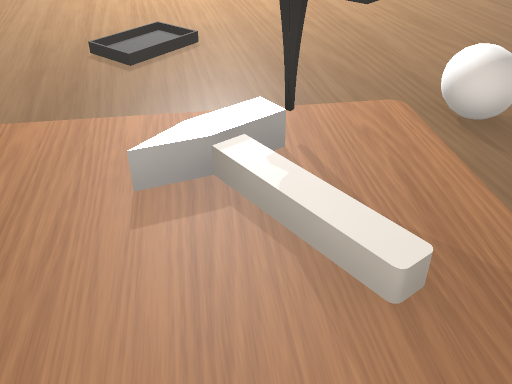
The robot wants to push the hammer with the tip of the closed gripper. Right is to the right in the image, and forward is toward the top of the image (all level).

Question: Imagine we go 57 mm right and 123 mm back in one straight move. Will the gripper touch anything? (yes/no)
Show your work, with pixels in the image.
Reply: Path of the gripper's tip: [289, 109] to [412, 208]
Height above the table: 18 mm to 18 mm
Nothing is in the way.
Answer: no
